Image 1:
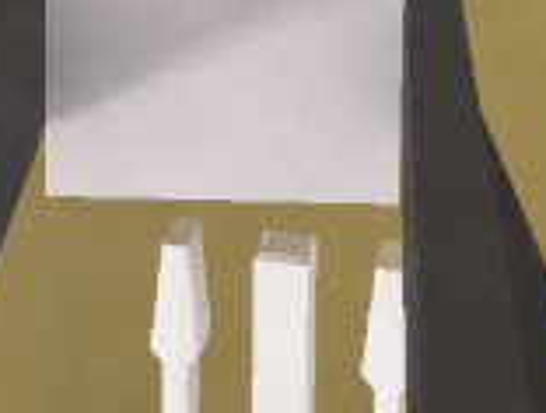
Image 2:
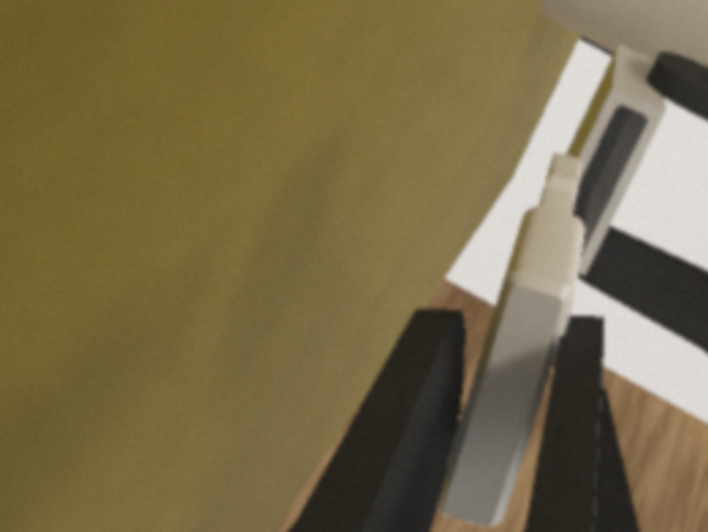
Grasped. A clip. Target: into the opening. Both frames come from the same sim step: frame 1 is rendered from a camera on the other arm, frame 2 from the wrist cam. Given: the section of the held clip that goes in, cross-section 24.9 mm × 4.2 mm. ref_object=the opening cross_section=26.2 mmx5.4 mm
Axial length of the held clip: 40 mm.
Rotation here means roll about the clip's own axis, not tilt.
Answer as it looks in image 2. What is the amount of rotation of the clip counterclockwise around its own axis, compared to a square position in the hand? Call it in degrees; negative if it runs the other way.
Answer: -15
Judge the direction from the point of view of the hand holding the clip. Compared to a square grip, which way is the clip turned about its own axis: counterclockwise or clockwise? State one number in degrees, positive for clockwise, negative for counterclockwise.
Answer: 15
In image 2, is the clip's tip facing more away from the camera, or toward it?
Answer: Away
